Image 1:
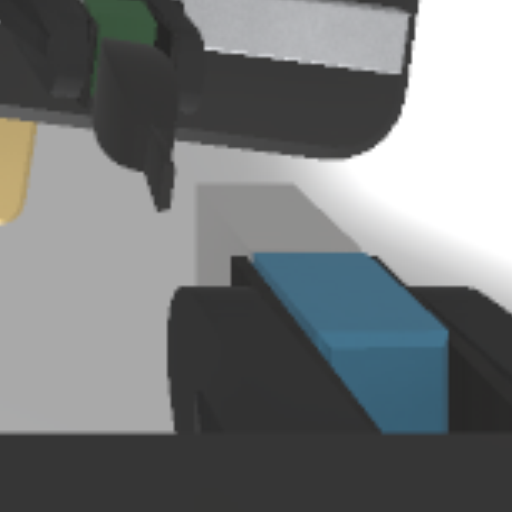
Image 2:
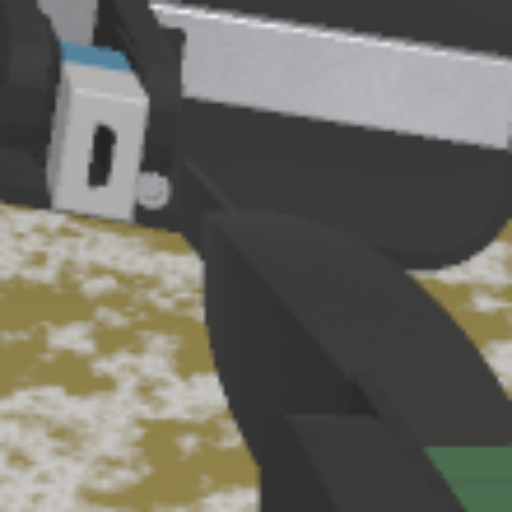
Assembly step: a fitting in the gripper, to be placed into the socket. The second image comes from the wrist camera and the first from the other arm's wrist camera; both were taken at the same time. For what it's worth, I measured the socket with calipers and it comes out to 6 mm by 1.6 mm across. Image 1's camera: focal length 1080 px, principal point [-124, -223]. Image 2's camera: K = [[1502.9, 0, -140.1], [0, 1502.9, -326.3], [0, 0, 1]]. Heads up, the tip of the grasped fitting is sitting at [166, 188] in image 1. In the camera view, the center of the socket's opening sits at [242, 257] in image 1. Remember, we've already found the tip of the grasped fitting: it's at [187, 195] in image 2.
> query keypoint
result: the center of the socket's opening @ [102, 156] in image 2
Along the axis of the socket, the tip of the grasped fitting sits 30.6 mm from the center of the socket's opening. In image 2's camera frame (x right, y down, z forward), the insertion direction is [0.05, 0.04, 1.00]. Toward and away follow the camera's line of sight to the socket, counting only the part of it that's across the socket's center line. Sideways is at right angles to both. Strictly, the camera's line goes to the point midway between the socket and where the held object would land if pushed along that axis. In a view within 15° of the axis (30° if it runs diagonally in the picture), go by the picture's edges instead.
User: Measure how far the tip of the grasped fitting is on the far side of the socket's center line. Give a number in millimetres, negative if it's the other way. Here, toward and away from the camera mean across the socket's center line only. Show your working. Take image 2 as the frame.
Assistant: Image 2: tip at [187, 195], socket at [102, 156]
Image 1: tip at [166, 188], socket at [242, 257]
Let g be the gap along the axis, d the offset away from image 2's camera, and s the offset to the right in image 2
s ≈ 5.4 mm
In image 2 it looks 4.9 mm out along the axis: 0.28 g + 0.96 d - 0.06 s = 4.9
In image 1 it looks 9.6 mm out along the axis: 0.49 g + 0.28 d - 0.83 s = 9.6
Solving: g = 30.8 mm, d = -3.5 mm
=> -3.5
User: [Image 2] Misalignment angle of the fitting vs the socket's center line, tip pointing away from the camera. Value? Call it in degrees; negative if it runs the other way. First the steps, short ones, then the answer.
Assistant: If it were straight, the fitting would be seen about 19° from end-on
It's seen about 25° from end-on
Its tail end leans 25 - 19 = 6° farther from the camera, so its tip points closer to the camera
=> -6
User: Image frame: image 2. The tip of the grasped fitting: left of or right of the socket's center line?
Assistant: right
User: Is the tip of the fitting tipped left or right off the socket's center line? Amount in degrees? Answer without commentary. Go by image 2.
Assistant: 6° left
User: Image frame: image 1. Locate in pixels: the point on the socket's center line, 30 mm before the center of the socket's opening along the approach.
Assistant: [144, 134]
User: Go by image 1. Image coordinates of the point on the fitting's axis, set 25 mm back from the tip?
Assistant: [138, 112]
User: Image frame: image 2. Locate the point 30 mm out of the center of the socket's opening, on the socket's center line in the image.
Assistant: [142, 262]
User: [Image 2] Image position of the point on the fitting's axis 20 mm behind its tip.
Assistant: [275, 300]
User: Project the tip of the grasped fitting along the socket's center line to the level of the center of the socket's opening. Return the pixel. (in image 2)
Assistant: [136, 100]
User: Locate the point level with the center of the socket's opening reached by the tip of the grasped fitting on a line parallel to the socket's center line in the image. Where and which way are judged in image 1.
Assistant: [274, 333]
